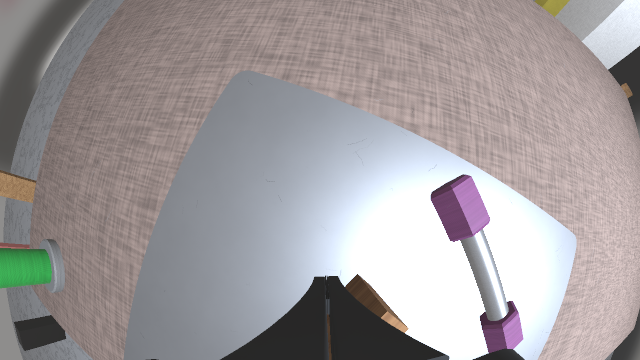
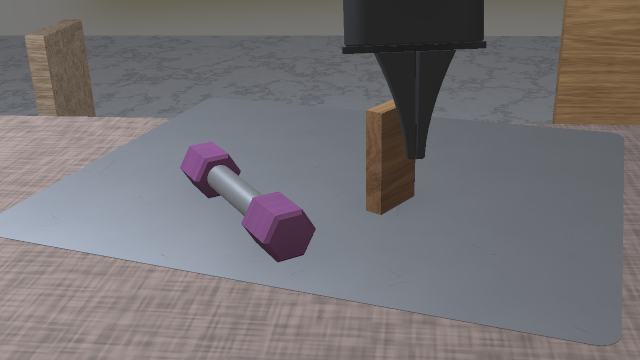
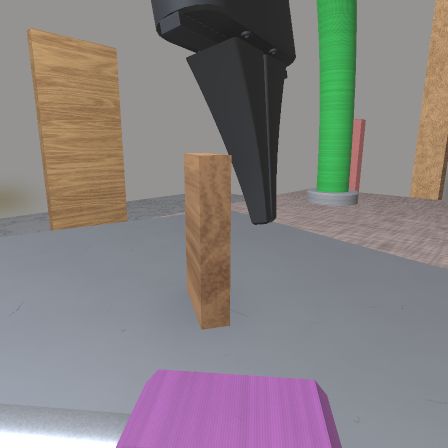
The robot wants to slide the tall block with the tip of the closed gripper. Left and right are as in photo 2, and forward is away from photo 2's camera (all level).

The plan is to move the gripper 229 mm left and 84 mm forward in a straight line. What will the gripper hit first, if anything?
The tall block
